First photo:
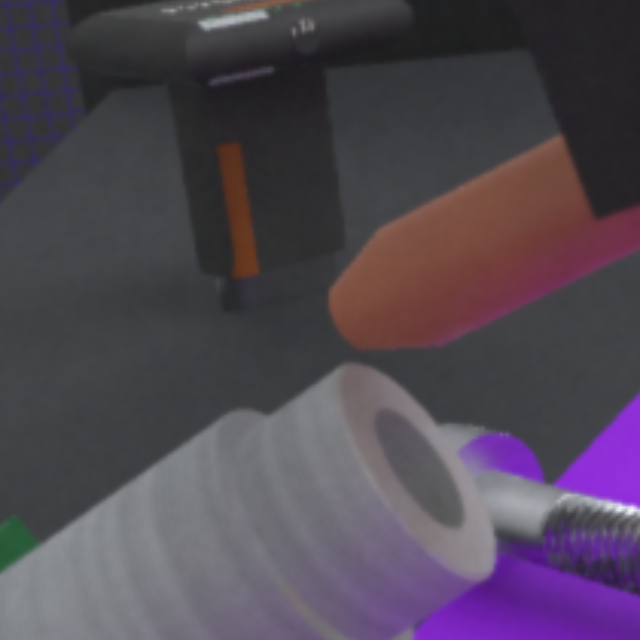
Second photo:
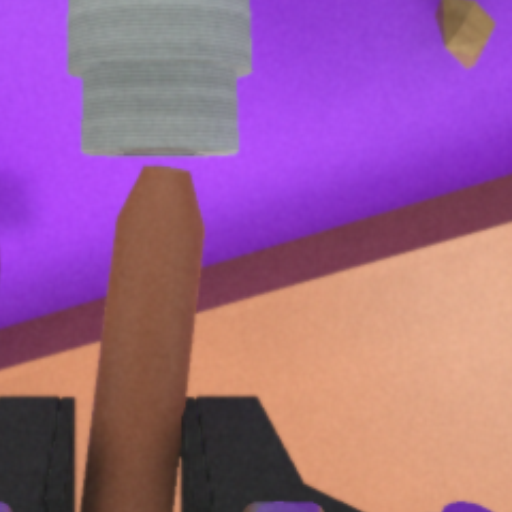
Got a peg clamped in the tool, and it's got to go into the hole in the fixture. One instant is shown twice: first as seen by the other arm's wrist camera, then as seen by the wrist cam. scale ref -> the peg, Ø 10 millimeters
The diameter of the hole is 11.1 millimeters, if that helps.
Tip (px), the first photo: x=349, y=317
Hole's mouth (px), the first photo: x=420, y=468
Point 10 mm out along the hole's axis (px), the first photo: x=523, y=399
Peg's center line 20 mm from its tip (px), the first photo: x=567, y=208
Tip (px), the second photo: x=167, y=168
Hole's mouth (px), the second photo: x=159, y=154
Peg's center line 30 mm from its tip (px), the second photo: x=133, y=450
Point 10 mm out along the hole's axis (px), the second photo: x=160, y=237
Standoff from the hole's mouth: 2.1 mm
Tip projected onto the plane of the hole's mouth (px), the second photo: x=166, y=149
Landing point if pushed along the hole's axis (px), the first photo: x=328, y=333

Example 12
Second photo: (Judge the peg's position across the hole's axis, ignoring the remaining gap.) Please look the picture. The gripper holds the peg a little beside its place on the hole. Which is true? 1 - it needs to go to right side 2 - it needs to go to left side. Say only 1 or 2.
2

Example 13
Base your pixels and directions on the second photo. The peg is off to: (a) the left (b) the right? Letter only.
b

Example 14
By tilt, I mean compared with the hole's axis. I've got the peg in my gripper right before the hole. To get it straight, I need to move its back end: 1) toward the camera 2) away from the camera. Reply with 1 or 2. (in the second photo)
1

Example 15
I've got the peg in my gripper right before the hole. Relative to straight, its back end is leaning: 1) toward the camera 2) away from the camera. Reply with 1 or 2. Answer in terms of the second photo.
2

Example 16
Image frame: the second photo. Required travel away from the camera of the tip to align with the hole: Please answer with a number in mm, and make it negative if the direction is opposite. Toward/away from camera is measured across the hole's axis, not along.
12.6

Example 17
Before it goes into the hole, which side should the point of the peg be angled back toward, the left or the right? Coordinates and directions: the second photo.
It should be angled back toward the left.
